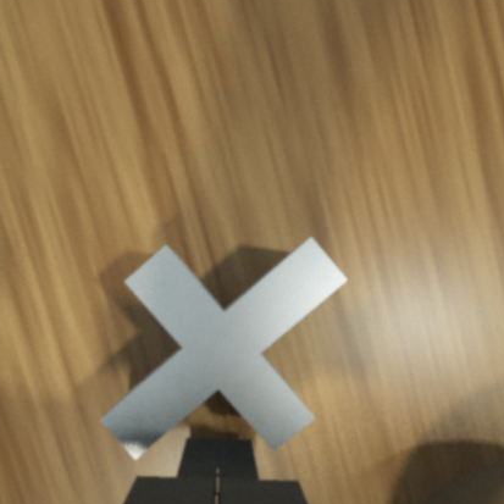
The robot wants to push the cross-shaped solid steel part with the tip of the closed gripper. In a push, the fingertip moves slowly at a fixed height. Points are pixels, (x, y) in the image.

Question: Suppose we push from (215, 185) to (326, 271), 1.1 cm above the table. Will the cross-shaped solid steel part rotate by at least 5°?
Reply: Yes.
